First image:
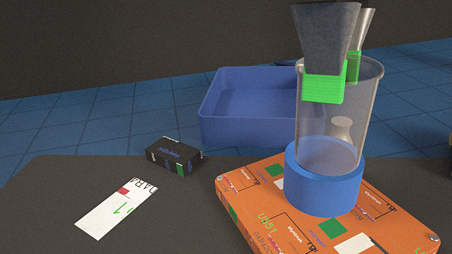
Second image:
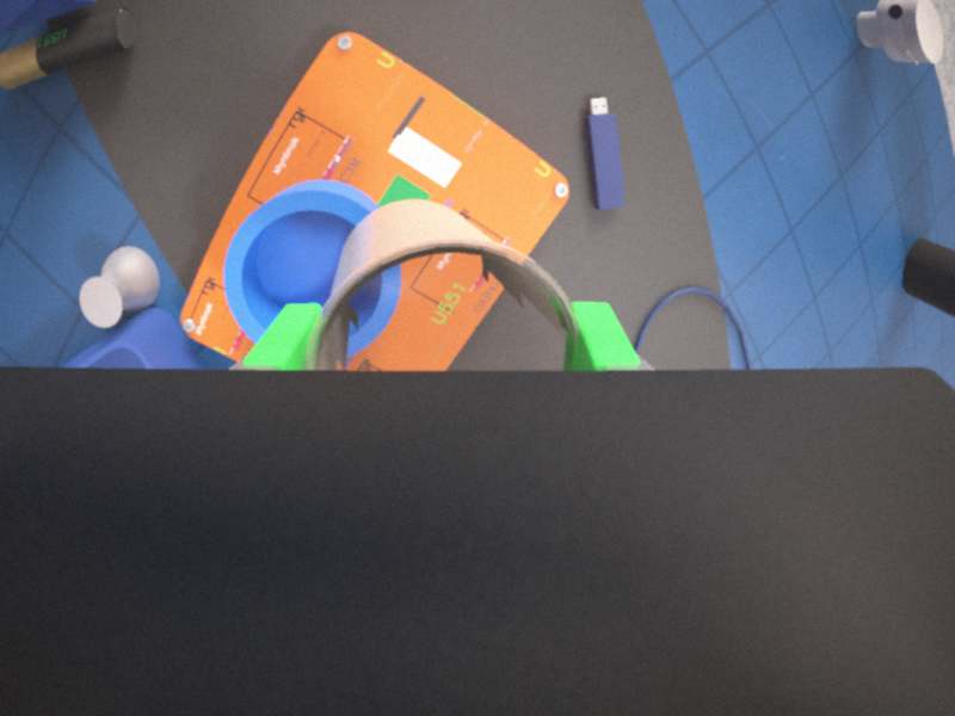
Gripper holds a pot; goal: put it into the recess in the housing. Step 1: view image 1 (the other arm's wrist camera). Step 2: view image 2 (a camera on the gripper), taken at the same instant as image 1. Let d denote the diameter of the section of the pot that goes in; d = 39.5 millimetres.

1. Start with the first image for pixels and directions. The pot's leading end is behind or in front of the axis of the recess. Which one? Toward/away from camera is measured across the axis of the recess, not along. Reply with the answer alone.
in front
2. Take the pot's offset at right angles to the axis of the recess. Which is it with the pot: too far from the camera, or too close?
Too close to the camera, 31 mm.
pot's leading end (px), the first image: [326, 155]
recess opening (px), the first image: [323, 156]
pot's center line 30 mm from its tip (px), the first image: [331, 114]
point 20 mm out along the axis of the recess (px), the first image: [326, 134]
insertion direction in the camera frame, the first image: [0.07, 0.85, 0.53]
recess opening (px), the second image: [310, 281]
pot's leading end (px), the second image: [412, 273]
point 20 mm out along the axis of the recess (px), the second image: [303, 303]
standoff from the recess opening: 24 mm
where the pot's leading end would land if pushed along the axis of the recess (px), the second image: [405, 252]
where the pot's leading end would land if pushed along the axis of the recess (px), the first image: [322, 183]
